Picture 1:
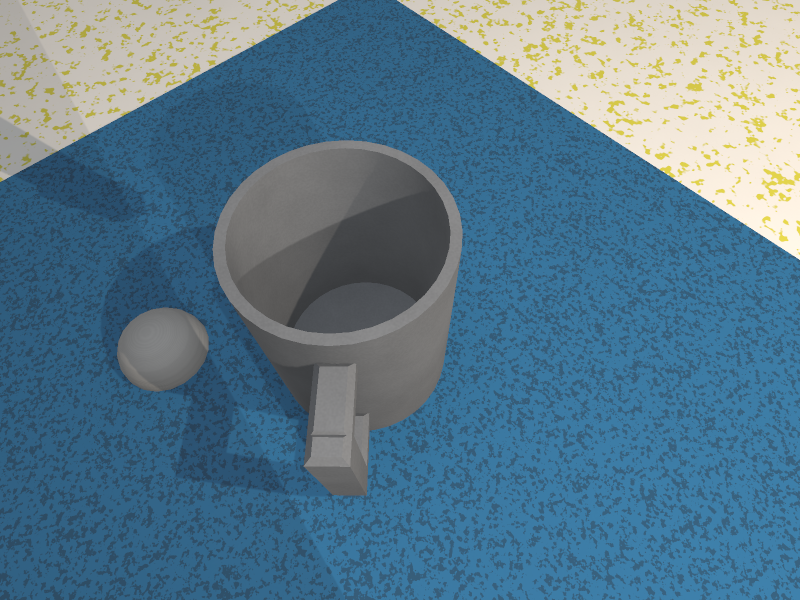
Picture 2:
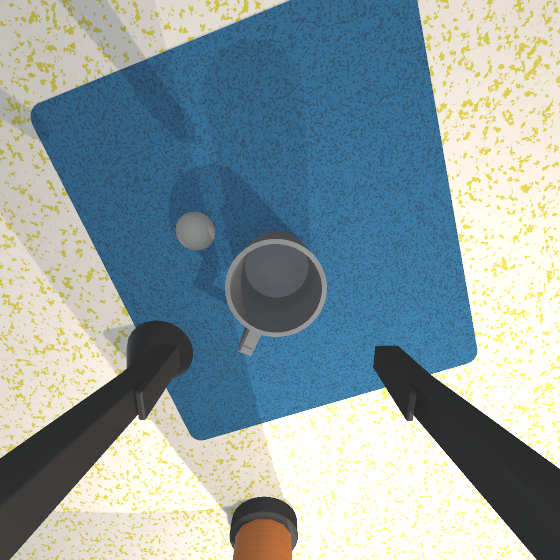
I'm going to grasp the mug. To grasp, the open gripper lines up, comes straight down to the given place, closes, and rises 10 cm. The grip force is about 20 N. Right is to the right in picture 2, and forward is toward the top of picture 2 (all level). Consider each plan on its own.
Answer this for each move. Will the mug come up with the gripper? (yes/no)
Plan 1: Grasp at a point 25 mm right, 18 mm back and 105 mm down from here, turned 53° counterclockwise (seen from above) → no
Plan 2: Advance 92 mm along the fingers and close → yes
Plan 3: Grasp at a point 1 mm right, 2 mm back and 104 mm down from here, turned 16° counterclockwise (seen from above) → yes
